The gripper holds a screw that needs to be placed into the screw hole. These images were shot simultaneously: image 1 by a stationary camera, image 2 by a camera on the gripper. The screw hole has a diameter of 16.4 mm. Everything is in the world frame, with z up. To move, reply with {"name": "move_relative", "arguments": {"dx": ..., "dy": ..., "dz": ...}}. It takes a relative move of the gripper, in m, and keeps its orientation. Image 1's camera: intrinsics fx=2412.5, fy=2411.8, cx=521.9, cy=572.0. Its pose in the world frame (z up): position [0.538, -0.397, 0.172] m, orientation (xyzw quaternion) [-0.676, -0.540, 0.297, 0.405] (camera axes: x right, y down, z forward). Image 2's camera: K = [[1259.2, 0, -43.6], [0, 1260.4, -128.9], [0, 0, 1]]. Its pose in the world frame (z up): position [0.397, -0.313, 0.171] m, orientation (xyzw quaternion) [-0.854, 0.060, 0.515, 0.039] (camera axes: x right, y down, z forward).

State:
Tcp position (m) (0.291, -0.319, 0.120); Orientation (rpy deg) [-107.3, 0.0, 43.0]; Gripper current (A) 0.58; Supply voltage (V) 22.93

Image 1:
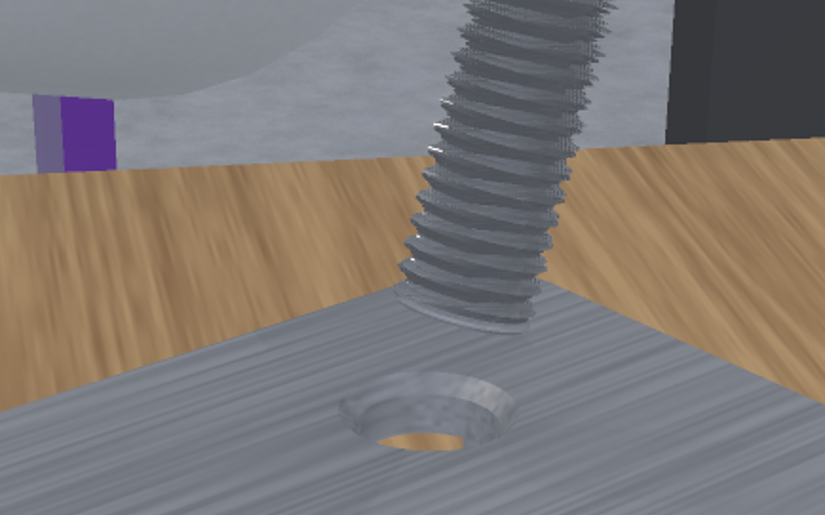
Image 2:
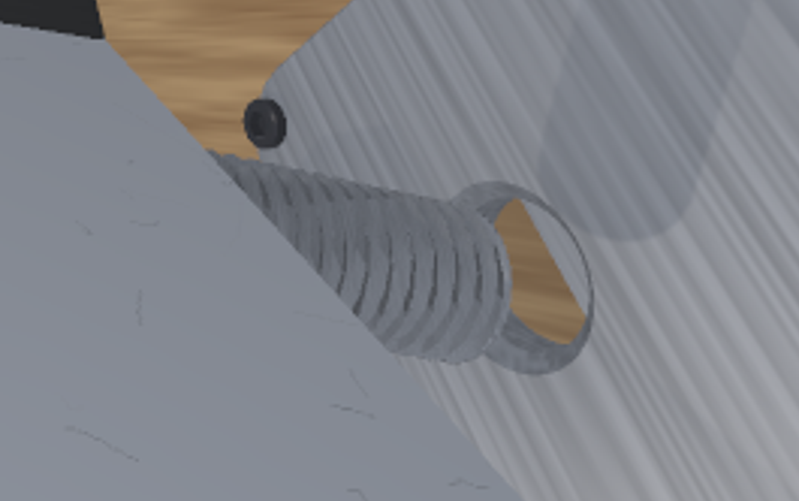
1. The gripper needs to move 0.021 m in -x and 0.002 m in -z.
{"name": "move_relative", "arguments": {"dx": -0.021, "dy": 0.000, "dz": -0.002}}

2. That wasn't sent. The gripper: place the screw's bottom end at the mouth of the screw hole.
{"name": "move_relative", "arguments": {"dx": -0.006, "dy": -0.002, "dz": -0.014}}
